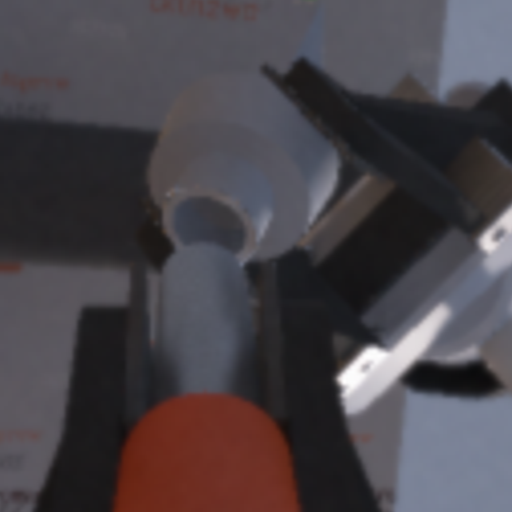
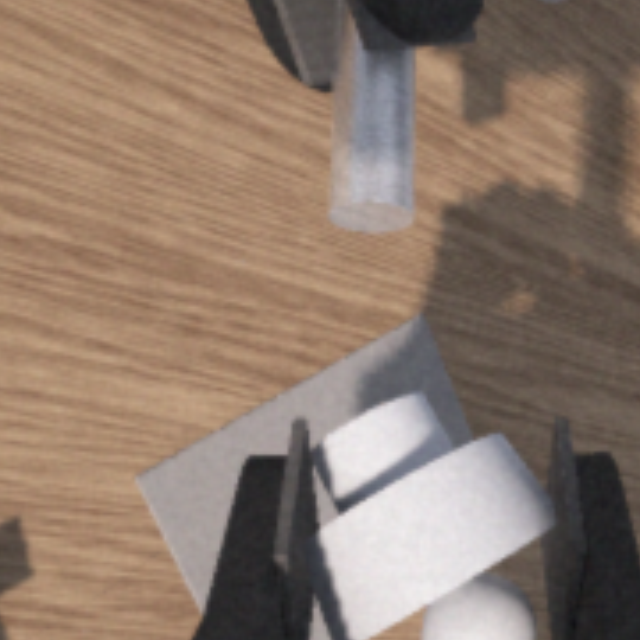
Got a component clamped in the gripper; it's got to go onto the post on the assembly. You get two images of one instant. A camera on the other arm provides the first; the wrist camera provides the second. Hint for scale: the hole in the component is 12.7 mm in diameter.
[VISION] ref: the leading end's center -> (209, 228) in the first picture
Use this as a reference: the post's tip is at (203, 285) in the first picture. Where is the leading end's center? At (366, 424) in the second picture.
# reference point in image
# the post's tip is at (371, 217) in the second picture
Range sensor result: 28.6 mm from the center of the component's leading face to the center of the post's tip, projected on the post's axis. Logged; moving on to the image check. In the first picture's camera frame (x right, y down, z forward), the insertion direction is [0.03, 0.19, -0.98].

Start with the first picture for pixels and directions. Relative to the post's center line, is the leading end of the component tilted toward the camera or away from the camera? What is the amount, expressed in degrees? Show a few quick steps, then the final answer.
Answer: Leading end at (209, 228)
30 mm back along its center line: (262, 128)
If it were straight, that would be at (207, 180)
The difference has a component of 55.7 px toward the camera
At about 5.33 px/mm, that's 55.7 / 5.33 = 10.5 mm
Its back end leans asin(10.5 / 30) = 20° that way, so its leading end points away from the camera
Answer: Away, 20 deg

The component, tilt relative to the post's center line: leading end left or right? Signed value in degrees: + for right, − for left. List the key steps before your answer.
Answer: Leading end at (209, 228)
30 mm back along its center line: (262, 128)
If it were straight, that would be at (207, 180)
The difference has a component of 55.5 px right
At about 5.42 px/mm, that's 55.5 / 5.42 = 10.2 mm
Its back end leans asin(10.2 / 30) = 20° that way, so its leading end points left
Answer: -20

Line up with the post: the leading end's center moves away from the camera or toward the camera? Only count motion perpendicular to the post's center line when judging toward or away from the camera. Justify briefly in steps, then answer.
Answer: The first picture: leading end at (209, 228), post at (203, 285)
The second picture: leading end at (366, 424), post at (371, 217)
Let g be the gap along the axis, d the offset away from the first picture's camera, and s the offset to the right in the first picture
s ≈ 1.0 mm
In the first picture it looks 8.8 mm out along the axis: 0.34 g - 0.94 d + 0.01 s = 8.8
In the second picture it looks 26.1 mm out along the axis: 0.93 g - 0.23 d - 0.27 s = 26.1
Solving: g = 28.6 mm, d = 1.0 mm
Answer: Toward
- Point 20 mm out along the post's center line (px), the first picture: (202, 238)
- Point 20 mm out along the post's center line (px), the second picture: (368, 360)
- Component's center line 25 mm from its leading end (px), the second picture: (463, 602)
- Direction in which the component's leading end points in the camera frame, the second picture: [-0.50, -0.84, 0.21]
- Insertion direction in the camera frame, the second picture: [-0.02, -0.96, 0.28]
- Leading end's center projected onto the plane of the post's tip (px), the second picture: (370, 213)
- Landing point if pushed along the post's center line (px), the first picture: (211, 292)
